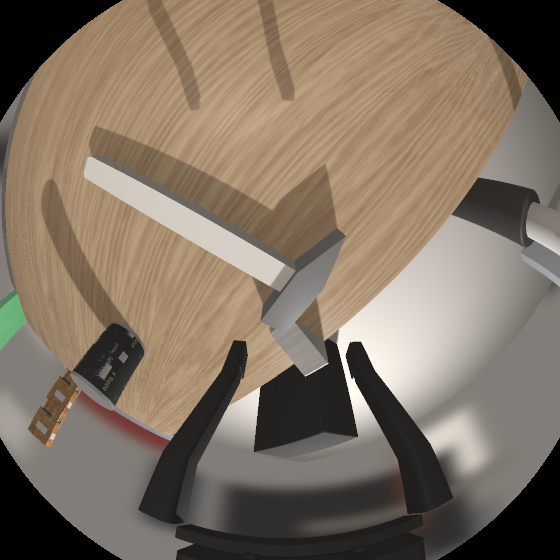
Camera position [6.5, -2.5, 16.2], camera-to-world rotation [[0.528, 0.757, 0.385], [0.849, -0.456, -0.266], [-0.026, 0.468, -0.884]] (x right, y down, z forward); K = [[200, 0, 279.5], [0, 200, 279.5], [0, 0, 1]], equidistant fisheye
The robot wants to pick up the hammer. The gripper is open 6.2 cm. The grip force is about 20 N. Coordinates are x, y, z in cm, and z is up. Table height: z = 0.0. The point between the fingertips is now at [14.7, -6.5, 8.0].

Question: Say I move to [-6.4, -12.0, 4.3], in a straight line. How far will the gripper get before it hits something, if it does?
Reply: All the way

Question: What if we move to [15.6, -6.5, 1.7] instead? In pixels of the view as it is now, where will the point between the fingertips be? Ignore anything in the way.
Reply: [299, 302]

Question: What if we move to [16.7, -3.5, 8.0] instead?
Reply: [355, 349]

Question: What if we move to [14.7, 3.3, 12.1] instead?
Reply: [489, 318]

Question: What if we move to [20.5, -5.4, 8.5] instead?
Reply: [347, 390]

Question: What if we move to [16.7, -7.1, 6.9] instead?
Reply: [303, 358]

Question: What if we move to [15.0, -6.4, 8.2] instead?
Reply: [302, 354]

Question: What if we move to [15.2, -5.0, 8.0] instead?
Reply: [325, 345]
